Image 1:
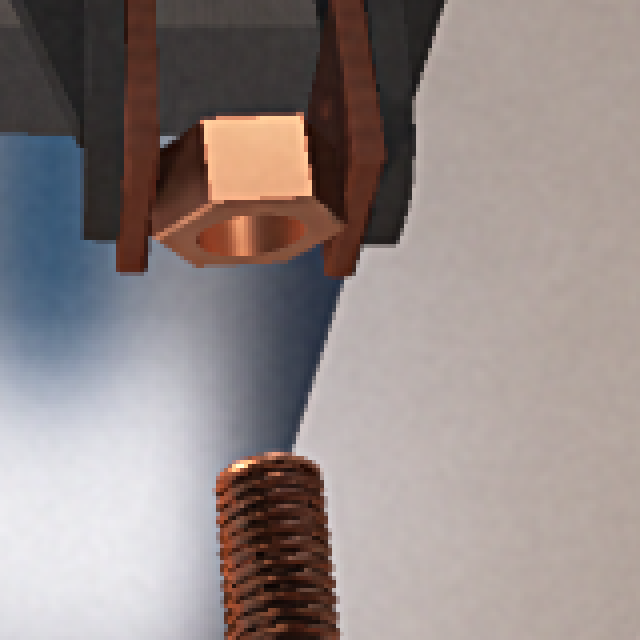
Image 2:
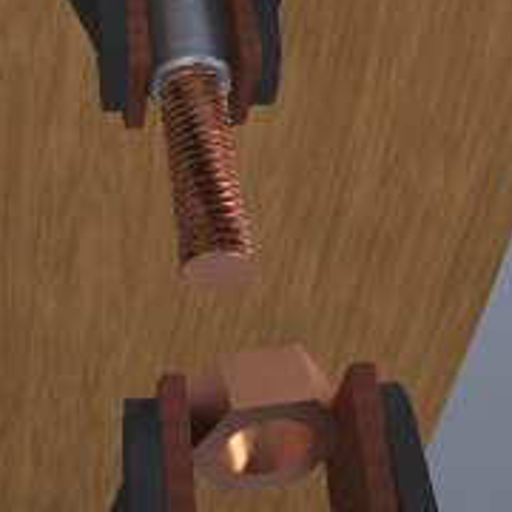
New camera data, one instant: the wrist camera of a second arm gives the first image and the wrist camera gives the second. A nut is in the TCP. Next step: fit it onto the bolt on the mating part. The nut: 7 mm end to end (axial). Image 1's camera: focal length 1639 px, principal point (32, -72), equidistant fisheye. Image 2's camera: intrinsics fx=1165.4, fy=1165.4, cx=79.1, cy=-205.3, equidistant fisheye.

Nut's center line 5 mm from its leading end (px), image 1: (244, 175)
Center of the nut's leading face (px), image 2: (252, 392)
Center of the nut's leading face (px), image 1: (251, 235)
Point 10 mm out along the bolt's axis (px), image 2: (229, 356)
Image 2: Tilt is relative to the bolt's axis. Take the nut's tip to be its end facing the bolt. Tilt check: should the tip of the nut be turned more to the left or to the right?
right
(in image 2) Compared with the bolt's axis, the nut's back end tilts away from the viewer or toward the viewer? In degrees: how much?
Toward, 14 deg
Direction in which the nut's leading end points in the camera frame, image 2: [-0.10, -0.36, 0.93]
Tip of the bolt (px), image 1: (268, 477)
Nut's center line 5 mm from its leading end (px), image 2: (263, 433)
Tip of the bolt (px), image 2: (218, 272)
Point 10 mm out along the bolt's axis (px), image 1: (257, 361)
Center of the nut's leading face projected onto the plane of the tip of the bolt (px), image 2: (230, 240)
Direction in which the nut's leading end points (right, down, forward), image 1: [0.05, 0.84, -0.54]
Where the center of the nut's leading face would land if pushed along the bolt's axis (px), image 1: (271, 433)
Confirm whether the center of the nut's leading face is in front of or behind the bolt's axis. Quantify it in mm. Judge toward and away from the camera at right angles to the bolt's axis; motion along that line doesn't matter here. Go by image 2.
In front, 6.2 mm
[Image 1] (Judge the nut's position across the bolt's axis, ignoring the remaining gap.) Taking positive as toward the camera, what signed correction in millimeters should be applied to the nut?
-6.4 mm
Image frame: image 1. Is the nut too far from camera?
No
